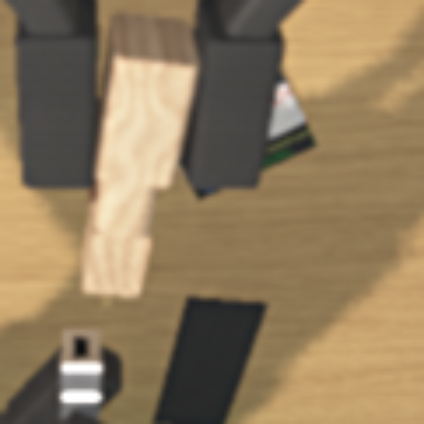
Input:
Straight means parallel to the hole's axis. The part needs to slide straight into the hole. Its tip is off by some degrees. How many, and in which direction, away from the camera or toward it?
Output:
4 degrees, away from the camera.
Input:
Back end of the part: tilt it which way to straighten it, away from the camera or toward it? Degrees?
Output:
Away from the camera, 4°
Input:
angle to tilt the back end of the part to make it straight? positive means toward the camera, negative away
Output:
-4°
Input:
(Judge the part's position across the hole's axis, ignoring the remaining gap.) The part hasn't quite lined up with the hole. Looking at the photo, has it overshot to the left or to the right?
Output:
It has overshot to the right.
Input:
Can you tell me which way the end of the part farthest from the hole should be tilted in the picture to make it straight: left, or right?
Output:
Left
